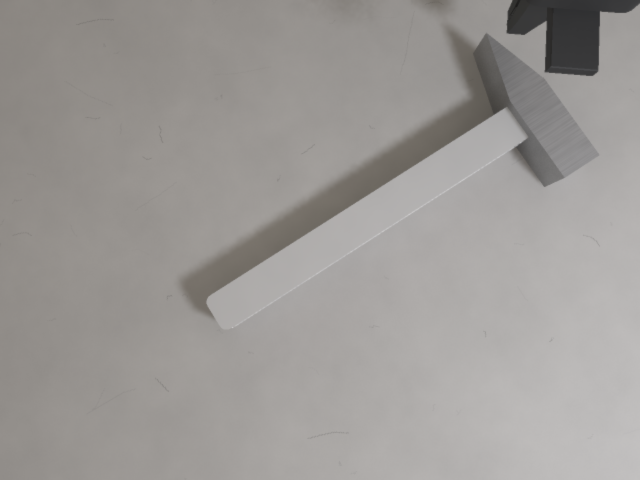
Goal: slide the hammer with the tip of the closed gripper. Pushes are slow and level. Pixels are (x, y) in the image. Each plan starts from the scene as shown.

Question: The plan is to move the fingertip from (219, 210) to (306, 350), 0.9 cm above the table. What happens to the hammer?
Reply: It slides, and turns counterclockwise by about 20° (seen from above).

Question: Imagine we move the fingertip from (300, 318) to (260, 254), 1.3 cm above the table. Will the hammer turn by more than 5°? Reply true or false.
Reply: true

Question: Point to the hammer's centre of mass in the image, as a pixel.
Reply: (512, 131)
